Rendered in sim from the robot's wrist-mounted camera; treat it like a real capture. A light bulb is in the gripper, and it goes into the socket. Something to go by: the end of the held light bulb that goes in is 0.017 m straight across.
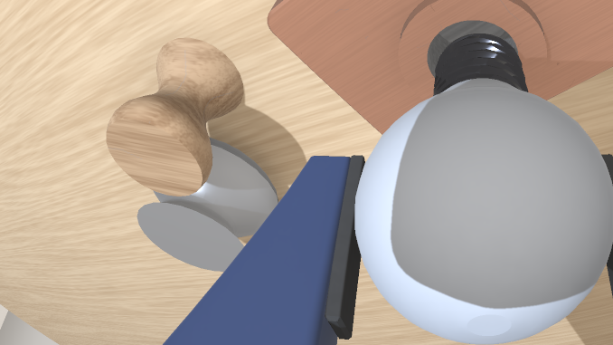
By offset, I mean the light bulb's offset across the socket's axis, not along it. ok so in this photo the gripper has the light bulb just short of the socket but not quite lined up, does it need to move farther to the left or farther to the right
farther to the left
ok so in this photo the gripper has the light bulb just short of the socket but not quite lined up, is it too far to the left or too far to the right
too far to the right
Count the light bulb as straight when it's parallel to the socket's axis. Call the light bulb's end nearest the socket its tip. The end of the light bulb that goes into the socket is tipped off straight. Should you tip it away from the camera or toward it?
toward
